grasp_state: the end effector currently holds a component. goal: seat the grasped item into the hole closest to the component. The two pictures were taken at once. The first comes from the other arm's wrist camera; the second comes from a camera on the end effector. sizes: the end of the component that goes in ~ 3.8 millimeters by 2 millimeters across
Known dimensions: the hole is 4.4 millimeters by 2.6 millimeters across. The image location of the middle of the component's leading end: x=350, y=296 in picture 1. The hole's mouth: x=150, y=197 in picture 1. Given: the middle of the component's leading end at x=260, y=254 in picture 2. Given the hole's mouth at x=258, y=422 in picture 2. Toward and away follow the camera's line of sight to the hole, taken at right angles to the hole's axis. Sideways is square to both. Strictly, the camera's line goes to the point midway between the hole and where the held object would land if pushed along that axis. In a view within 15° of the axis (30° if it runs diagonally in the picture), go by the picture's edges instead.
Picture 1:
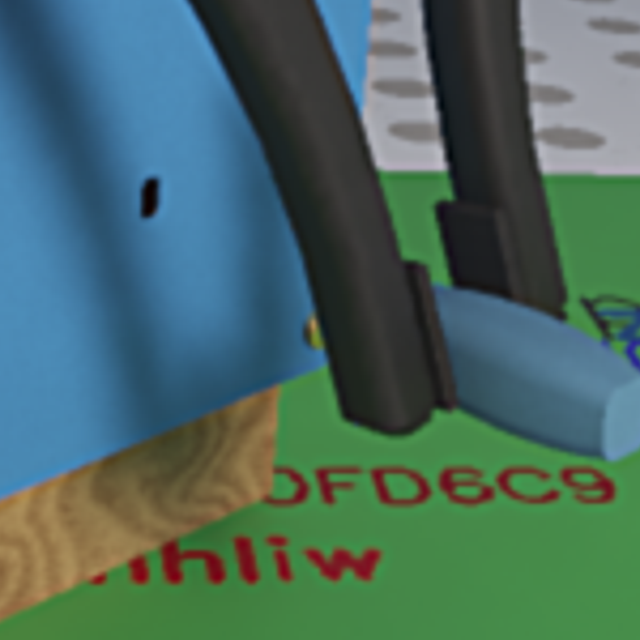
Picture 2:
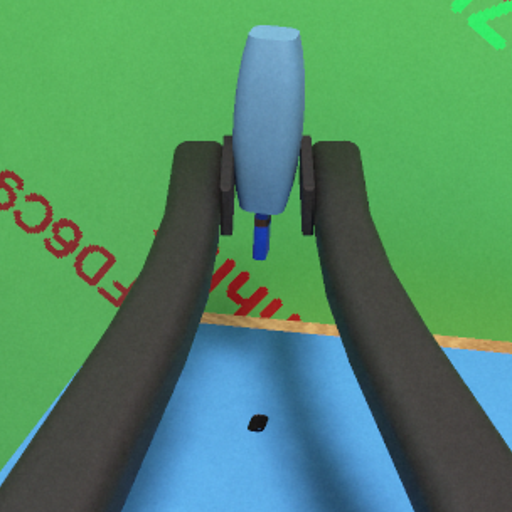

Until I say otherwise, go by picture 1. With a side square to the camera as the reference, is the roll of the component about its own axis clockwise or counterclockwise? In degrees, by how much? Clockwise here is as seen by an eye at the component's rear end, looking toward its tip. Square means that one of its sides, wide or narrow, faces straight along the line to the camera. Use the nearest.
Can't tell exactly from this view: probably between 1 deg counterclockwise and 42 deg counterclockwise. A closer look or another angle would help.

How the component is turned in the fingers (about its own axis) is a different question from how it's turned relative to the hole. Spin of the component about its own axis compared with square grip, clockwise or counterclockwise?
clockwise

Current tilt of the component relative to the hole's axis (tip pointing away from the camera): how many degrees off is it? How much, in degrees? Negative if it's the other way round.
+6

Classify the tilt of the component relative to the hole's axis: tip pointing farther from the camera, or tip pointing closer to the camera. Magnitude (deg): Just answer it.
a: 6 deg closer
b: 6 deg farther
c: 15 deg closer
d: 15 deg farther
b
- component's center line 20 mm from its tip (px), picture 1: x=506, y=365
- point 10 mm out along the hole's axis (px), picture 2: x=255, y=368
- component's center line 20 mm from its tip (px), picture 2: x=268, y=128
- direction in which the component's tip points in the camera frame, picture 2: [-0.06, 0.92, 0.39]
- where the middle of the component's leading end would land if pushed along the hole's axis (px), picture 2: x=266, y=418
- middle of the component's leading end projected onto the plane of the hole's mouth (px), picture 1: x=142, y=212

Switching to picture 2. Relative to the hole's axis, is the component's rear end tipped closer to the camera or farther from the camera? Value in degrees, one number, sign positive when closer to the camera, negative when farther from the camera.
+3

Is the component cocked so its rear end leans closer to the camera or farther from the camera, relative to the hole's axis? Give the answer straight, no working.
closer
